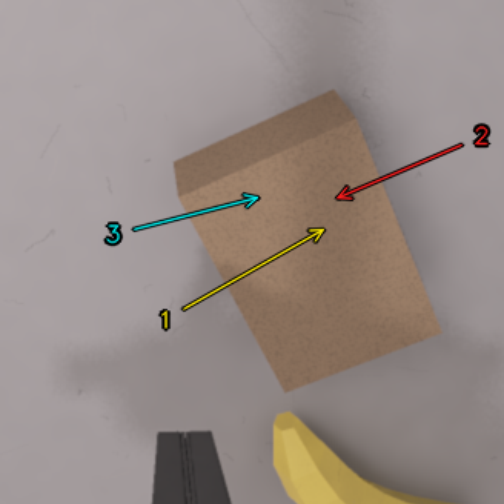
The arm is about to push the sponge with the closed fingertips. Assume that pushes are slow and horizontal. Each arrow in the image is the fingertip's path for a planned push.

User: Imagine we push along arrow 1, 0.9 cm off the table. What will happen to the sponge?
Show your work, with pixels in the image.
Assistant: The push goes from (183, 309) to (323, 229).
In the image, it goes mostly right.
The center of mass is at (308, 247). Projected to the push's height, it's at (305, 240).
The push's line passes through the center of mass.
Pushing right, through the center of mass, slides it with almost no turn.
Answer: It slides along with almost no turn.
